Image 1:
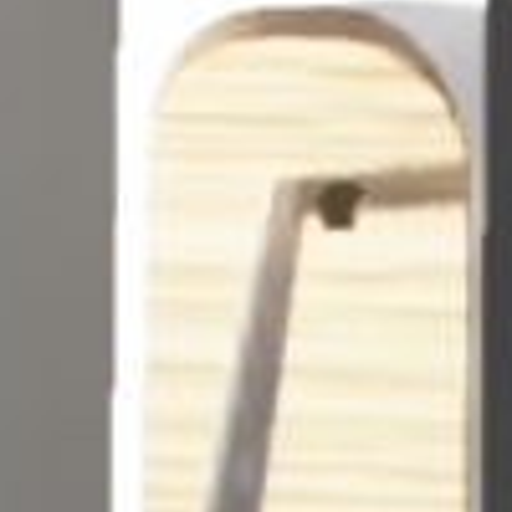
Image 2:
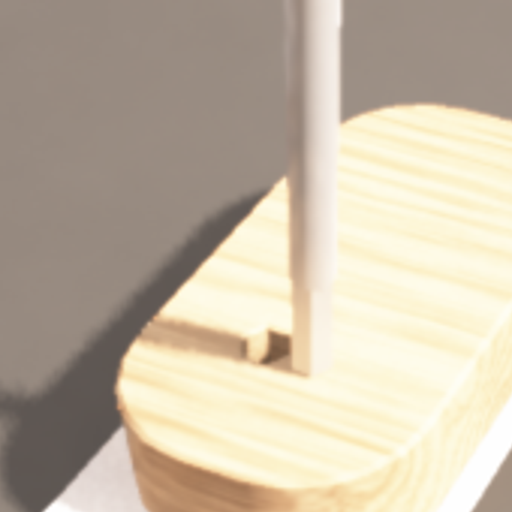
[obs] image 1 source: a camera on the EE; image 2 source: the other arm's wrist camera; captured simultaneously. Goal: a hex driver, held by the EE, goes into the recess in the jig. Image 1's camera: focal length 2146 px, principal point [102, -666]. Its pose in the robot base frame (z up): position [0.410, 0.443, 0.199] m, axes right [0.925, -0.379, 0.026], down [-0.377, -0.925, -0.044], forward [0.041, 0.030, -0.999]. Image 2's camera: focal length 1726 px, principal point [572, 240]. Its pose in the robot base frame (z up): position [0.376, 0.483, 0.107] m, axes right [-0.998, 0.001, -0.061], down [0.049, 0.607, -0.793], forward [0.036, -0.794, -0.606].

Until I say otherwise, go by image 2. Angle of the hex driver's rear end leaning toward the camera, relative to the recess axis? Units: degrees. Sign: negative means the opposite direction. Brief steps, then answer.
Tip at [312, 361]
30 mm back along its center line: [312, 71]
If it were straight, that would be at [277, 61]
The difference has a component of 12.3 px toward the camera
At about 7.54 px/mm, that's 12.3 / 7.54 = 1.6 mm
Its rear end leans asin(1.6 / 30) = 3° that way, so its tip points away from the camera
=> 3
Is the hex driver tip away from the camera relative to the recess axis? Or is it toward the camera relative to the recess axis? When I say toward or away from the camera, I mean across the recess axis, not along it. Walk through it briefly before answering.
Image 2: tip at [312, 361], recess at [266, 343]
Image 1: tip at [285, 198], recess at [342, 207]
Let g be the gap along the axis, d the offset away from image 2's camera, and s the offset to the right in image 2
s ≈ 3.6 mm
In image 2 it looks -2.0 mm out along the axis: 0.74 g + 0.67 d - 0.01 s = -2.0
In image 1 it looks -1.3 mm out along the axis: 0.34 g + 0.85 d + 0.4 s = -1.3
Solving: g = 0.4 mm, d = -3.4 mm
=> toward
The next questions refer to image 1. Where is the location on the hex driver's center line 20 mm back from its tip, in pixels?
[269, 291]
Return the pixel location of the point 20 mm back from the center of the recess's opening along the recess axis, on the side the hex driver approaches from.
[358, 301]
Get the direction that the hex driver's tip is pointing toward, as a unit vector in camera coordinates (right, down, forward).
[0.15, 0.04, 0.99]
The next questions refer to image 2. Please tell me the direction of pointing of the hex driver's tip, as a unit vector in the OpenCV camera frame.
[-0.10, 0.75, 0.66]
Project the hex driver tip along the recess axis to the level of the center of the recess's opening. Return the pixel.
[312, 364]
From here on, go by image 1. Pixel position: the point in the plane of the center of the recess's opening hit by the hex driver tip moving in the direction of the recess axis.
[285, 197]
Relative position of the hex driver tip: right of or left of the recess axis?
left
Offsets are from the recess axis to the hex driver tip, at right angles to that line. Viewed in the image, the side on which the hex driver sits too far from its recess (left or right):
Left
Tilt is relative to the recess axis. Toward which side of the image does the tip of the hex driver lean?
Right
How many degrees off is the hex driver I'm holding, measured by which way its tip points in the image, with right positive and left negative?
5°
